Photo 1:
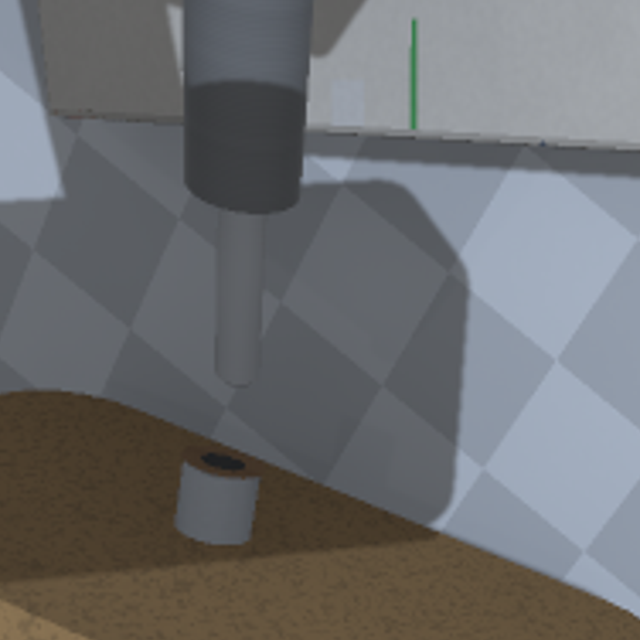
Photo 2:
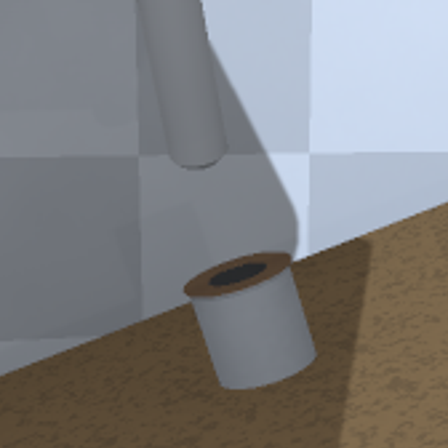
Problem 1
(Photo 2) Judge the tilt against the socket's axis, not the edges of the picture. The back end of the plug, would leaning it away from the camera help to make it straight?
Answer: Yes
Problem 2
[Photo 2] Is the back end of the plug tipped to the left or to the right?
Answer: right
